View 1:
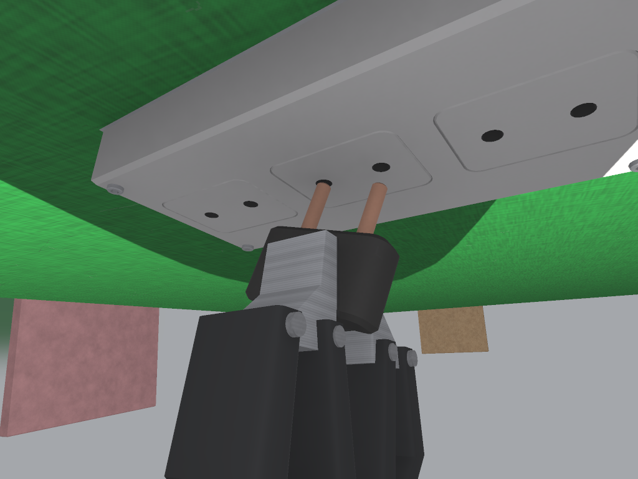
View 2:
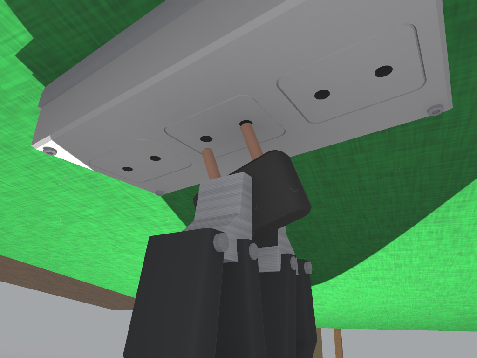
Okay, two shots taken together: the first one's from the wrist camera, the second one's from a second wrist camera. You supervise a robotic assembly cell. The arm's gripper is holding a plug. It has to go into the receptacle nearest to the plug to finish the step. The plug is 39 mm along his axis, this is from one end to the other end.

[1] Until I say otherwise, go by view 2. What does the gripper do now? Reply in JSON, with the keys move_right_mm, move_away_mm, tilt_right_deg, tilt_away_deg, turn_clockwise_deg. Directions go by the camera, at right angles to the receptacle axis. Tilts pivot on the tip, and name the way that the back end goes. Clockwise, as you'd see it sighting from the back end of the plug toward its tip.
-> {"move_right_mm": 0.0, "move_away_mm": 0.2, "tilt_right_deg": -16, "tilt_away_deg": 2, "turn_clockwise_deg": -2}
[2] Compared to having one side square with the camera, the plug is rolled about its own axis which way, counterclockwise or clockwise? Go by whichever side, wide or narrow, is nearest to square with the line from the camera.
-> counterclockwise
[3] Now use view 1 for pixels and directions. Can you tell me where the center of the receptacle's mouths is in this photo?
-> [351, 175]
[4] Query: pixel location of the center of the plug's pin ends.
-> [351, 185]
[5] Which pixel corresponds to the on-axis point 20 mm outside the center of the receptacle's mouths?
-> [350, 240]
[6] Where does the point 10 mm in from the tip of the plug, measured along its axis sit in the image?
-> [340, 216]
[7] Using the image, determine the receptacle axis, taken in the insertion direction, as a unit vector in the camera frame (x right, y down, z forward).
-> [0.04, -0.93, 0.36]
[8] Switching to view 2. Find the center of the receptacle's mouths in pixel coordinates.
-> [225, 131]
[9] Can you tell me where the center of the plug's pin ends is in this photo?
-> [225, 138]
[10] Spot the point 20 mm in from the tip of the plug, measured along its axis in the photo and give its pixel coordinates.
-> [241, 183]
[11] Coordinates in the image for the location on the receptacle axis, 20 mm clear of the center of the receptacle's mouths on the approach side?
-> [225, 179]
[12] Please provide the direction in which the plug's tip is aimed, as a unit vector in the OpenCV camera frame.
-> [-0.30, -0.87, 0.40]
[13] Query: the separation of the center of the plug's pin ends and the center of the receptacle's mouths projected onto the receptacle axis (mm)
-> 3.0 mm
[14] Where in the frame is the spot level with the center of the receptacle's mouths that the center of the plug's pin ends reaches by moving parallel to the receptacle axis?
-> [225, 131]
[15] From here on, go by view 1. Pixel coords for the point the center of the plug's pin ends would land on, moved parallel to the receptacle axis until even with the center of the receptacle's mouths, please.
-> [351, 176]
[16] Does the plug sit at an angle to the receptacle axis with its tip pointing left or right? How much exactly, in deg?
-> right, 17°
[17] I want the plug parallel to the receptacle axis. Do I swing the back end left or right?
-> right
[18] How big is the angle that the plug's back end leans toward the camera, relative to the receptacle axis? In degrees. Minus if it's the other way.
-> -1
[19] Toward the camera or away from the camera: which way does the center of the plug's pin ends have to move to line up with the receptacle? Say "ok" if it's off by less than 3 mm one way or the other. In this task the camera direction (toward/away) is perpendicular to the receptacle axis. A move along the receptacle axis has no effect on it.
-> ok
